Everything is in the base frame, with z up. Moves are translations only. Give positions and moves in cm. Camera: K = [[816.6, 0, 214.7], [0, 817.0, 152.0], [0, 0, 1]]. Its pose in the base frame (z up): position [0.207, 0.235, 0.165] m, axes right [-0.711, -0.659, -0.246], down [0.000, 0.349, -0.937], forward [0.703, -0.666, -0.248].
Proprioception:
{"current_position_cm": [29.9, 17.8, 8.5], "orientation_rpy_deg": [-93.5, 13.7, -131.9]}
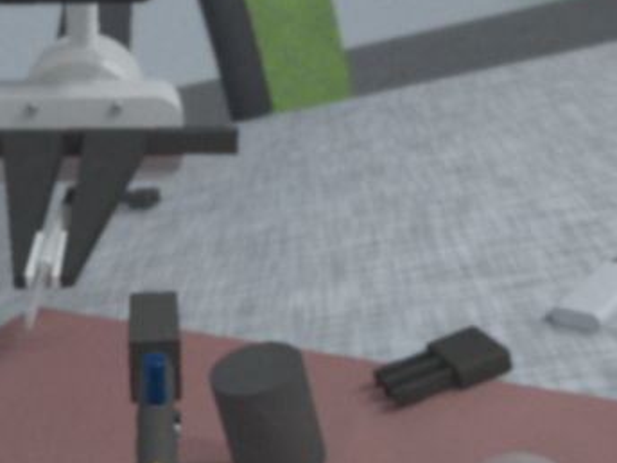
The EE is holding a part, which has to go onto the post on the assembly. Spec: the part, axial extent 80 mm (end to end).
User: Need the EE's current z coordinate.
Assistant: 8.5 cm
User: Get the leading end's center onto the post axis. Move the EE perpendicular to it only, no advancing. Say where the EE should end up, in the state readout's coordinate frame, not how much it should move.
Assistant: [31.8, 20.0, 8.9]
